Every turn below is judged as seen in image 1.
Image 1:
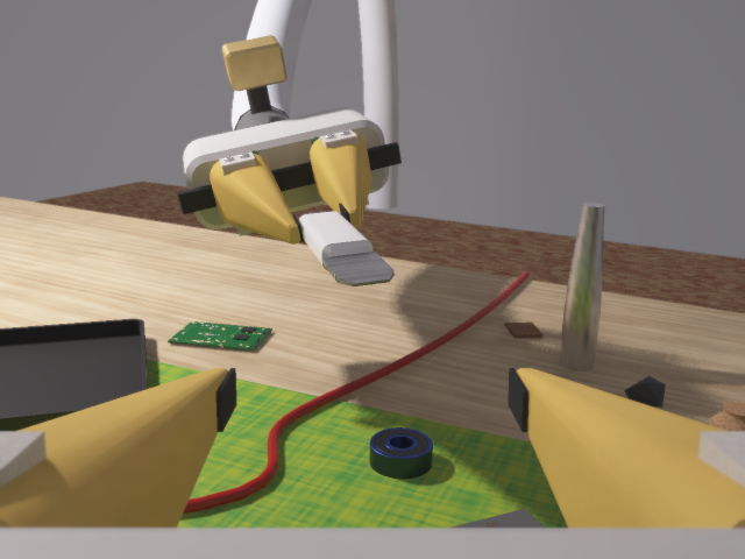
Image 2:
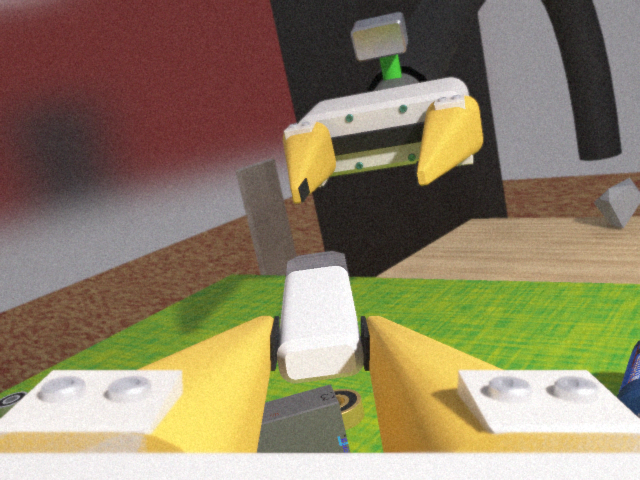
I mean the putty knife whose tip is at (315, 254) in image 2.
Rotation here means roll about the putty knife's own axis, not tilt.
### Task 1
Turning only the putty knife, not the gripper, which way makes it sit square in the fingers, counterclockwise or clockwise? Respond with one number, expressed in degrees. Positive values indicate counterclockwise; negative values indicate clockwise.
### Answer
+8

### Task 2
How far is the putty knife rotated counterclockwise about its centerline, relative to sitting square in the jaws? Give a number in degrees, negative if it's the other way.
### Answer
-8
